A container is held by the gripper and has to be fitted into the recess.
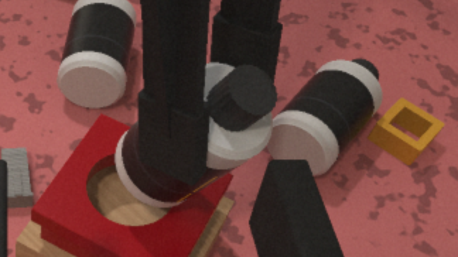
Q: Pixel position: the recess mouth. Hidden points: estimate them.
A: [130, 187]
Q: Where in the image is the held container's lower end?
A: [154, 166]
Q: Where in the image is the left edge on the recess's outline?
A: [87, 176]
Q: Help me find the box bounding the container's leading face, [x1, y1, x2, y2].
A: [118, 131, 188, 203]
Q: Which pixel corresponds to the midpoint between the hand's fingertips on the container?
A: [207, 126]
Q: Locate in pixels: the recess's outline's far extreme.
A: [139, 153]
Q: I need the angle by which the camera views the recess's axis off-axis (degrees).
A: 35°
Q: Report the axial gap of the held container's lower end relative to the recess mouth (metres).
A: 0.0153 m
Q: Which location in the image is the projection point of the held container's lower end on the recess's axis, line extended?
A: [136, 163]
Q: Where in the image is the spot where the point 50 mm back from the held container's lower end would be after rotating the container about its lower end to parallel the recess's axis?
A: [180, 70]
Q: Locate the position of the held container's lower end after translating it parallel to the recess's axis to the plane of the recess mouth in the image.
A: [147, 190]
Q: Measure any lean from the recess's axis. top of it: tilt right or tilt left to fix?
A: left
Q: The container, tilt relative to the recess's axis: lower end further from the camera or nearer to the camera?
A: further
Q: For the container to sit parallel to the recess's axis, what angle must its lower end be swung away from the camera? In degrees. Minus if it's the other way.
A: -8
